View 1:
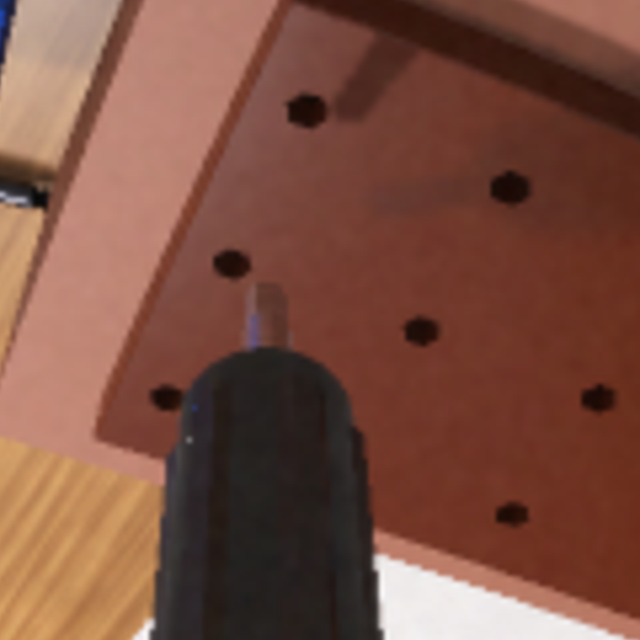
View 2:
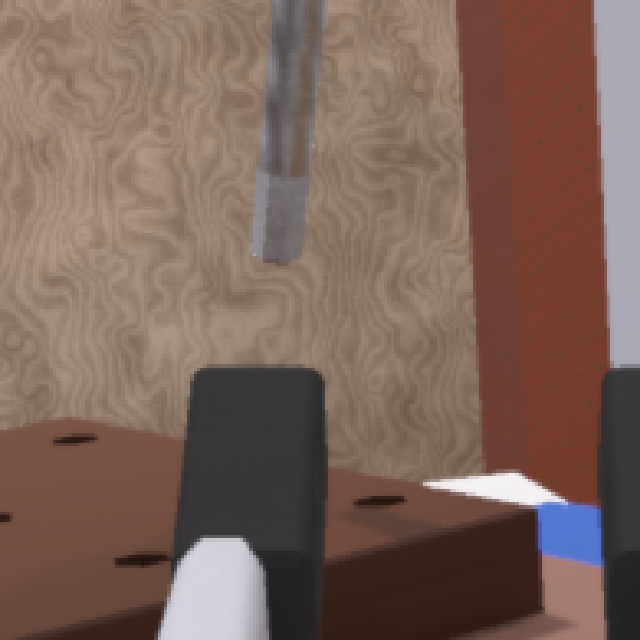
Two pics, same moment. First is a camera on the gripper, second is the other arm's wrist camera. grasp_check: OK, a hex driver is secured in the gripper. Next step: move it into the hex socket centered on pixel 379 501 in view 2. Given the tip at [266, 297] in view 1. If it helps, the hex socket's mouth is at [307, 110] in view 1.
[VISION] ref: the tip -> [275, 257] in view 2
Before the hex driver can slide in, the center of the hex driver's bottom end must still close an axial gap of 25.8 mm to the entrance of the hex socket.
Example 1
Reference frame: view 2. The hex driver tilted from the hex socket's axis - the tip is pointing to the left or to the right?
left
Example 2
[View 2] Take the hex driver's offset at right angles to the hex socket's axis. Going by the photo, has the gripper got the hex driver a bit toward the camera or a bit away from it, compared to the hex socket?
A bit away from the camera, 9.9 mm.
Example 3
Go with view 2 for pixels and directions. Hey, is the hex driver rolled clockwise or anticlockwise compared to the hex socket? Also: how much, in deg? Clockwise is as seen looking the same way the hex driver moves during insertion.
Can't tell exactly from this view: somewhere between 5.0 degrees clockwise and 25.0 degrees anticlockwise. I'd look again from closer, or from another side.
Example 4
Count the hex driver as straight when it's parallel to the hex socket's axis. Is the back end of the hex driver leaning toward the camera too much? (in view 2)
Yes
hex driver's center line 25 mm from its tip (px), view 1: [266, 386]
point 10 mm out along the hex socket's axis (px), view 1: [302, 150]
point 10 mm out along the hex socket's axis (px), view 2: [373, 410]
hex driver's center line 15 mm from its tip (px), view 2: [287, 123]
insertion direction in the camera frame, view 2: [0.06, 0.97, 0.23]
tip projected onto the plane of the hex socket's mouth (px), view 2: [293, 488]
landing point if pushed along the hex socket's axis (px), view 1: [281, 185]
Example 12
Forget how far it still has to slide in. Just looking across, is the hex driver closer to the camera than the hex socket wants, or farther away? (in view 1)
farther away
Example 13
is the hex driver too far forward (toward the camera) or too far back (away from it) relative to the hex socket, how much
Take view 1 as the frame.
too far back, 13.4 mm
